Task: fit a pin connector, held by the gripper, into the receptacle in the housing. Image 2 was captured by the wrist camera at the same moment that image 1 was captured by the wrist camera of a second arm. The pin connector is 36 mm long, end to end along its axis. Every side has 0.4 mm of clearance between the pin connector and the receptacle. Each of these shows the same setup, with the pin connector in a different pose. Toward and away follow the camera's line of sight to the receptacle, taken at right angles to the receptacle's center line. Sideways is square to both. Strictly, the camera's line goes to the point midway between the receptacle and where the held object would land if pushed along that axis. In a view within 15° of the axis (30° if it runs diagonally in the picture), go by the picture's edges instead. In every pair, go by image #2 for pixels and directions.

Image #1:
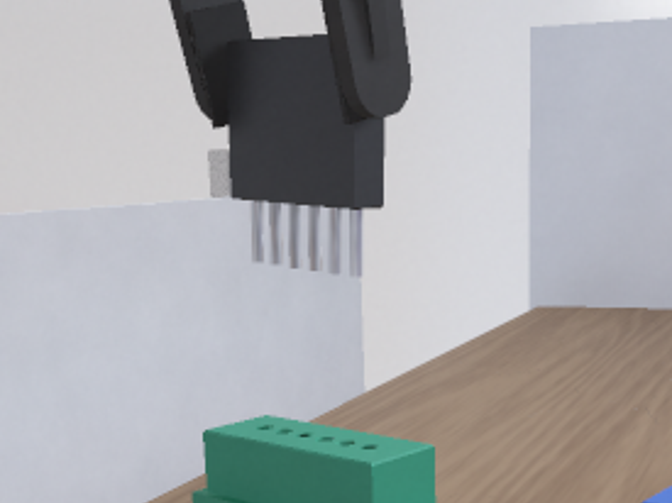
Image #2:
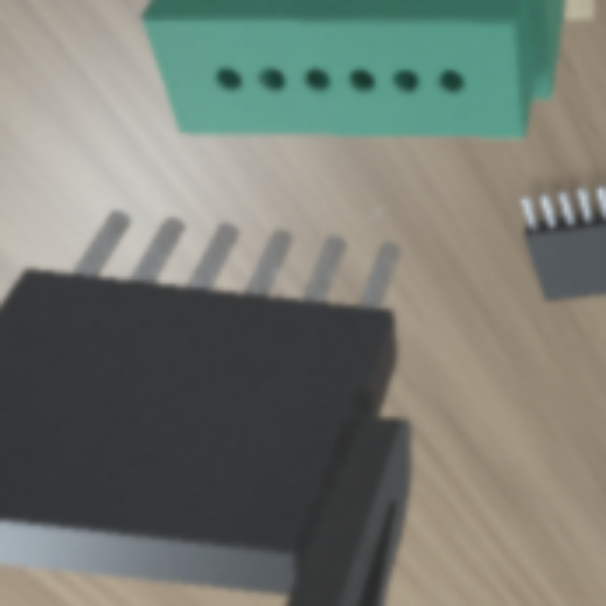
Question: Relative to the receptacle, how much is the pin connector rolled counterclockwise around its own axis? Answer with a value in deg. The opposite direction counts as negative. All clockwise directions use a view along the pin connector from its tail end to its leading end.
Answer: -5
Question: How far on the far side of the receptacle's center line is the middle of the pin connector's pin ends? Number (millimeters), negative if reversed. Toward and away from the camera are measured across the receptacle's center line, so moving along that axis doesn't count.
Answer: -0.7
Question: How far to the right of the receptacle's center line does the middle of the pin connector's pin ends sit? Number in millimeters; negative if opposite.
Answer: -1.9
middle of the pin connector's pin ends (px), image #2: (255, 234)
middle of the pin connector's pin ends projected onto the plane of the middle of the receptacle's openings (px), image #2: (325, 68)

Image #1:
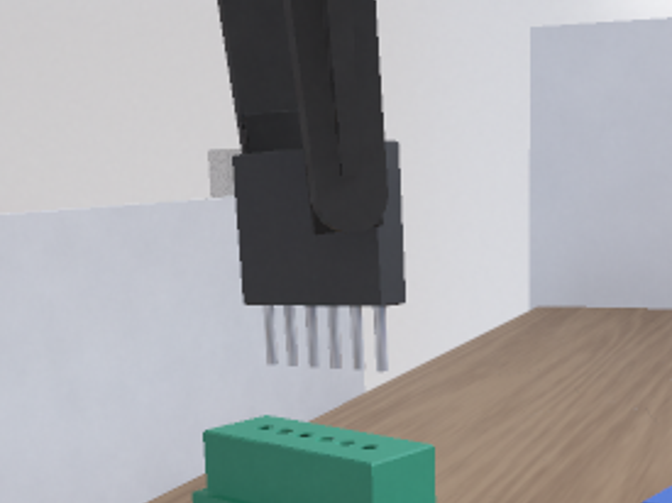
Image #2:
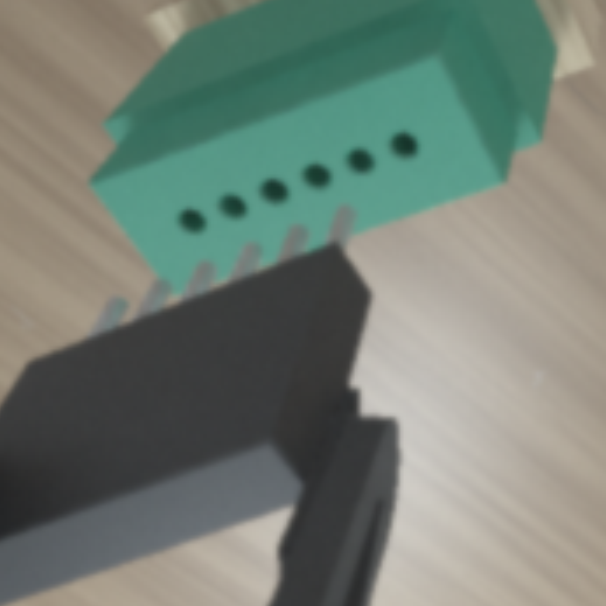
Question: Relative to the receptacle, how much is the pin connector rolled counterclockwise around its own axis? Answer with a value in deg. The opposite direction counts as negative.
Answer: 1
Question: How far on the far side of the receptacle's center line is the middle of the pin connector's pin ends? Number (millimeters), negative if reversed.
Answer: 2.8
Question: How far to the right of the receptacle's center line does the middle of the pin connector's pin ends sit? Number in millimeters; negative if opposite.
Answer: -2.0
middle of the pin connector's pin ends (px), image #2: (229, 260)
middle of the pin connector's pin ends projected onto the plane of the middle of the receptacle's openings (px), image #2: (266, 194)

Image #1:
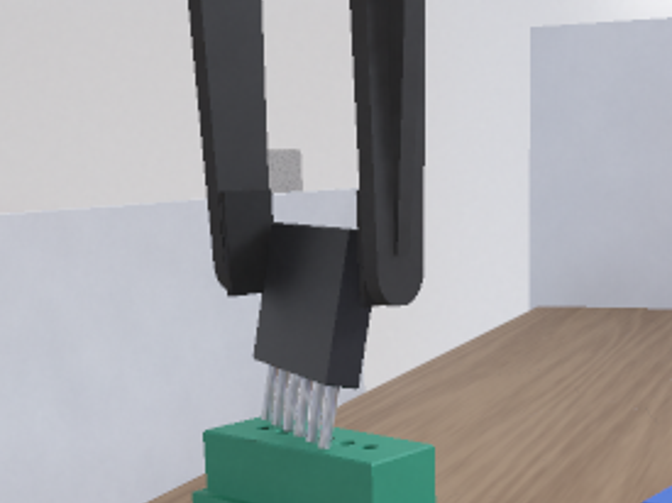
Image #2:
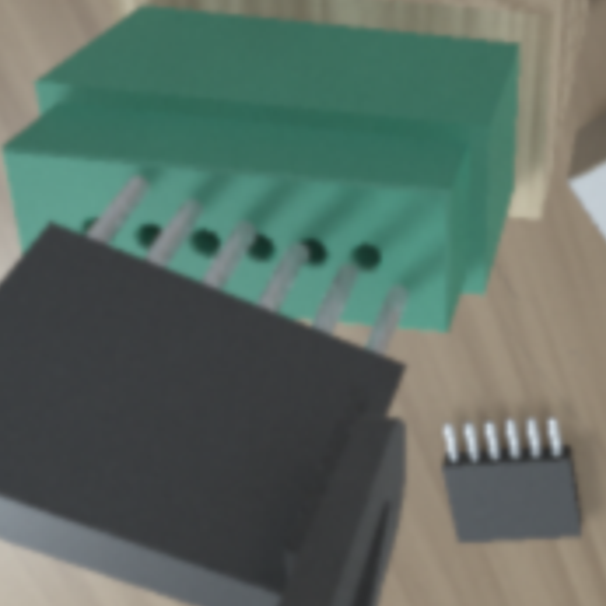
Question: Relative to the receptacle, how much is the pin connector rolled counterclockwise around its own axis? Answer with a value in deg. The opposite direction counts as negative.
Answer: -21
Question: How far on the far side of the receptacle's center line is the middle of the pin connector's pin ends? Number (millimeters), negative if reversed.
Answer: -3.1
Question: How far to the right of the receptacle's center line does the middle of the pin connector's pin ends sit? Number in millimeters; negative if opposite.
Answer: 2.7
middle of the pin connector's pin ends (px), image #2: (272, 240)
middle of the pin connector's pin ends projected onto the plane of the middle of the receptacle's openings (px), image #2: (273, 238)

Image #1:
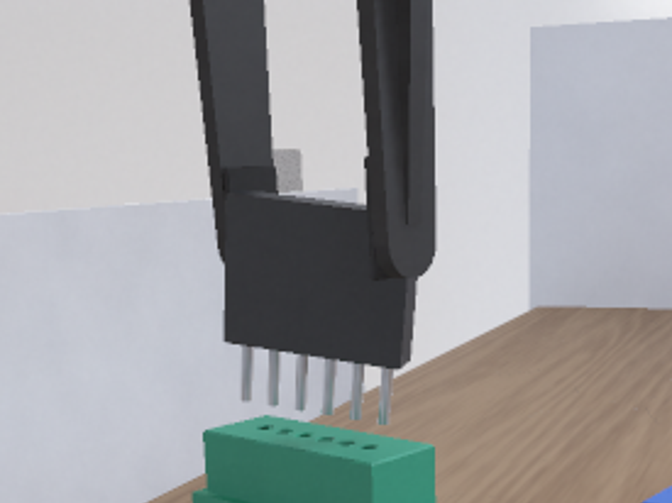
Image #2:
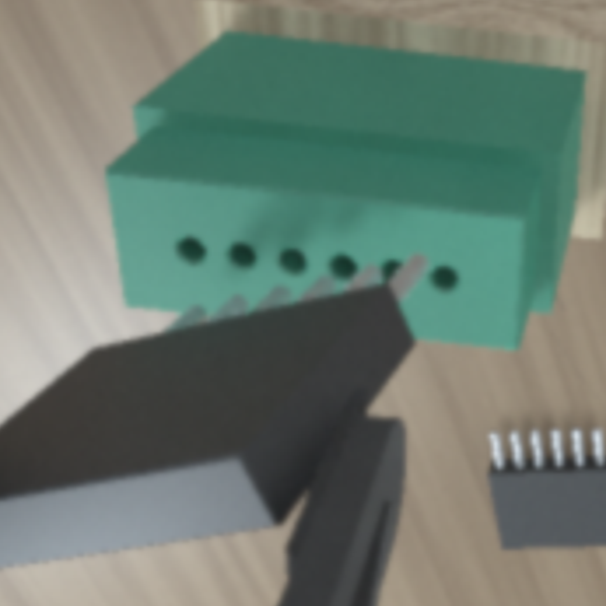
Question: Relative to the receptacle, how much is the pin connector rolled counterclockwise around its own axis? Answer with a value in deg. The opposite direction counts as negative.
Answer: 24
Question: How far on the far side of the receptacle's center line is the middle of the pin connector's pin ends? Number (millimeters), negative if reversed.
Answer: 0.2
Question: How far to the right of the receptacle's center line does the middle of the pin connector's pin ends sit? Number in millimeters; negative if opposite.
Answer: 0.2
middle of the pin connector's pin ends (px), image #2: (304, 288)
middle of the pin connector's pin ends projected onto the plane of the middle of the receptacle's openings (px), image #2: (318, 267)

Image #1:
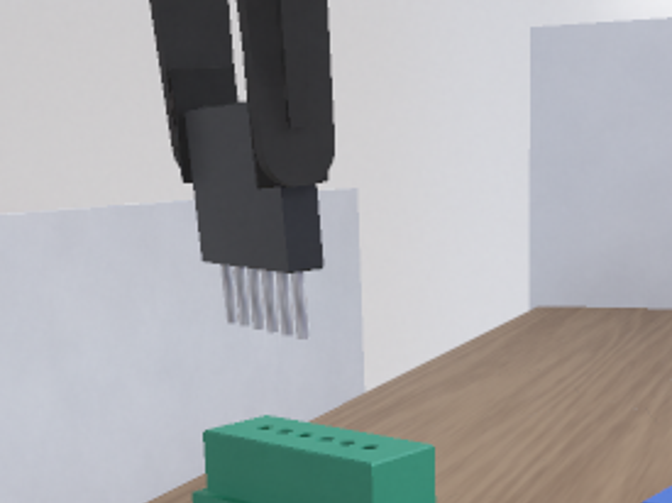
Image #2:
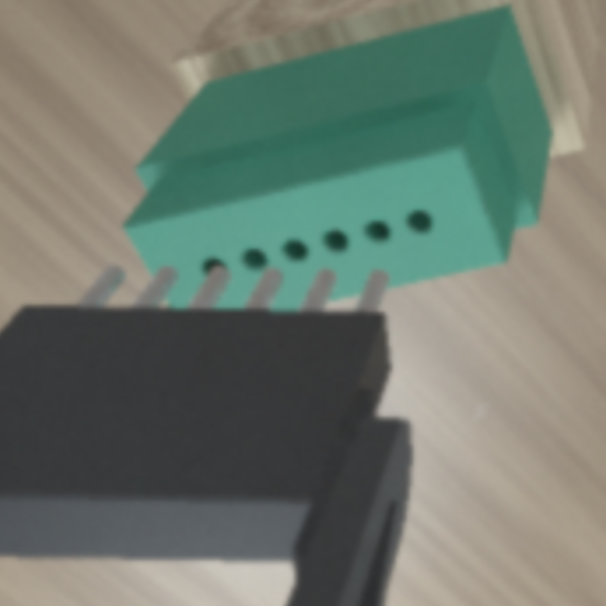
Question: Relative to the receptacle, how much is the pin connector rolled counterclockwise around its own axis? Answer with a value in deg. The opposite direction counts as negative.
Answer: -16
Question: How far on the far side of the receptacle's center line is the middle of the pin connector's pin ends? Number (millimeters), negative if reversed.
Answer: -6.9
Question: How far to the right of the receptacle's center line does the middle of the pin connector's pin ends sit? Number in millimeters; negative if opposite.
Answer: -4.7
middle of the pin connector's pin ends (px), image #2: (247, 276)
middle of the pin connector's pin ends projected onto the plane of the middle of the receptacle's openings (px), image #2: (299, 181)
